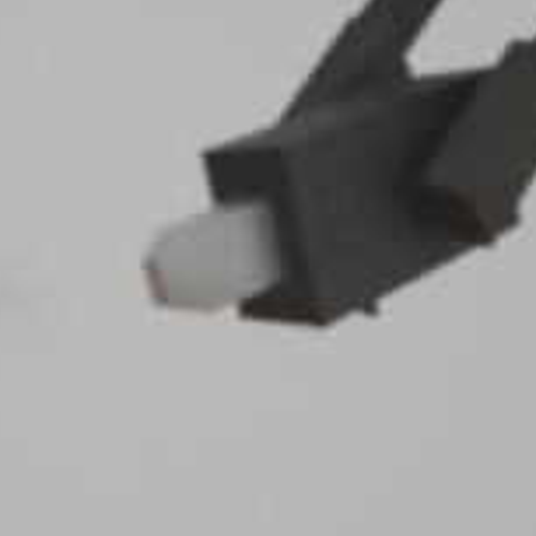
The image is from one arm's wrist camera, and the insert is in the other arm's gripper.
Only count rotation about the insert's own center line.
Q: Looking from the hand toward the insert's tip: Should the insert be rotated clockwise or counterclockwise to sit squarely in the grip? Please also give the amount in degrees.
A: 16.2° counterclockwise
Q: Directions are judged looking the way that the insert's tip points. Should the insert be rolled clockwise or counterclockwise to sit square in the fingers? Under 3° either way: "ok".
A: Counterclockwise
